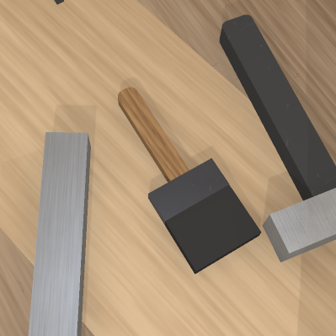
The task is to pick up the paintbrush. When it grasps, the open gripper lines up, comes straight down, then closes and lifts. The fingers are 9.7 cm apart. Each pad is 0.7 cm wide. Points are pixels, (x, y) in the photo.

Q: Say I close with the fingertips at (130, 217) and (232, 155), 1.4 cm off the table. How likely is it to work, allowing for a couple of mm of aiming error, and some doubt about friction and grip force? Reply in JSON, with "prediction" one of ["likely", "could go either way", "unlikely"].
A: {"prediction": "could go either way"}
